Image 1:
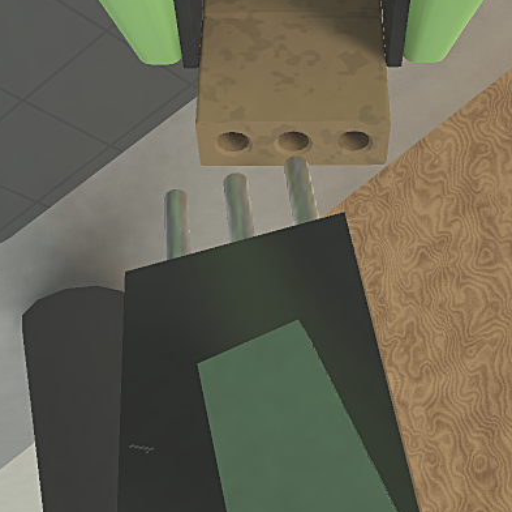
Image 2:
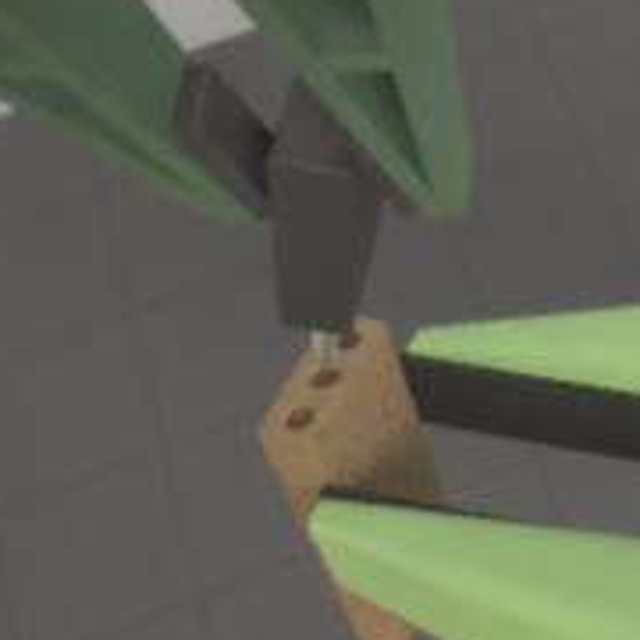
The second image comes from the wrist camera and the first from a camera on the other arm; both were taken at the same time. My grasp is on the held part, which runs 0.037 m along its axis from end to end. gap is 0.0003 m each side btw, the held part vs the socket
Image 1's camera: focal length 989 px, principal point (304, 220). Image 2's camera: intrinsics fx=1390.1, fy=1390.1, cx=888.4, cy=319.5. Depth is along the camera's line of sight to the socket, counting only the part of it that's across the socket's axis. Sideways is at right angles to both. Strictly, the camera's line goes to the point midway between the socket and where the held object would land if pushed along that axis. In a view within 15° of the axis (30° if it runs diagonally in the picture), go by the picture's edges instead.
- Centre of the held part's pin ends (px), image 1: (235, 182)
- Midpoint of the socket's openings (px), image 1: (293, 144)
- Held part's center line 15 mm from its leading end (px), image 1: (249, 308)
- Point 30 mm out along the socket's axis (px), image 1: (296, 494)
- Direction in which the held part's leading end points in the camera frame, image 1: [-0.12, -0.61, 0.78]
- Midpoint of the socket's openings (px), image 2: (323, 376)
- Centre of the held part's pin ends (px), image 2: (336, 314)
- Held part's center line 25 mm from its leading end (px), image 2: (334, 171)
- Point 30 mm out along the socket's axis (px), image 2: (230, 152)
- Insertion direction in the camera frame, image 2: [-0.05, 0.65, 0.76]
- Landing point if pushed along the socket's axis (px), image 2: (346, 341)
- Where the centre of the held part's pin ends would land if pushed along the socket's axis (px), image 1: (237, 143)
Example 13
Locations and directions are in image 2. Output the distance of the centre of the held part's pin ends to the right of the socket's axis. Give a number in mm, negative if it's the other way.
3
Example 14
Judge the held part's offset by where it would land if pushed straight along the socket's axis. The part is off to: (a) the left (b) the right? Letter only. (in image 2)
b
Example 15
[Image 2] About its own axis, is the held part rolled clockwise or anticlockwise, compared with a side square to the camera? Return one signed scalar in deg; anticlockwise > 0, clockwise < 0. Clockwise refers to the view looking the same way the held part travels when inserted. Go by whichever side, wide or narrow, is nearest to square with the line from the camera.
-12
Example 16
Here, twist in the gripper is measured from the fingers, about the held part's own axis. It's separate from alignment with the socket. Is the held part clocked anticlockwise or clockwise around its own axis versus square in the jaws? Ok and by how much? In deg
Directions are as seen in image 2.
Clockwise, 1°
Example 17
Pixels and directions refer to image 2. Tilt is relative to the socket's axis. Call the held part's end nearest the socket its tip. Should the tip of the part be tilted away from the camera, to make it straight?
No
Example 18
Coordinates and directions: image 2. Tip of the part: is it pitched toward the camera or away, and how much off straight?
Away, 16°
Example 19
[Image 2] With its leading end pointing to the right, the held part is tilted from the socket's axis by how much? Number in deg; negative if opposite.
-9
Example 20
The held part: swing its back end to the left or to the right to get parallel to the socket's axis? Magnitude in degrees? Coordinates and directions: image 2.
Left, 9°
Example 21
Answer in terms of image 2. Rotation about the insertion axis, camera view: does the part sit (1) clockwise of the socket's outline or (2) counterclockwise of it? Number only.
2
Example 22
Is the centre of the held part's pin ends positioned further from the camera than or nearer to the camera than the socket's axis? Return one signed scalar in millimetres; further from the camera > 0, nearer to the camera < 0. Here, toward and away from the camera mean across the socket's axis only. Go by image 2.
3
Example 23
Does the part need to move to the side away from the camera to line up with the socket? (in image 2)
No
